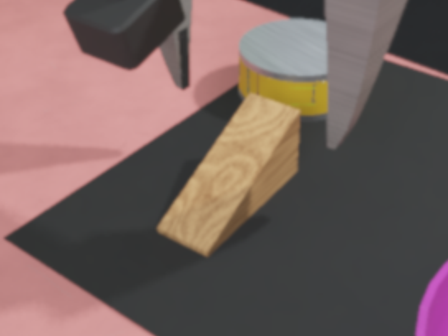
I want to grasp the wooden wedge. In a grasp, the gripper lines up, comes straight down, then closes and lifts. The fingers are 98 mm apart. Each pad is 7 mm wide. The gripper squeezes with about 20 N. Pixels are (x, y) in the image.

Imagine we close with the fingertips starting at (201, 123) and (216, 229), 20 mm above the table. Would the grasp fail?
Yes.
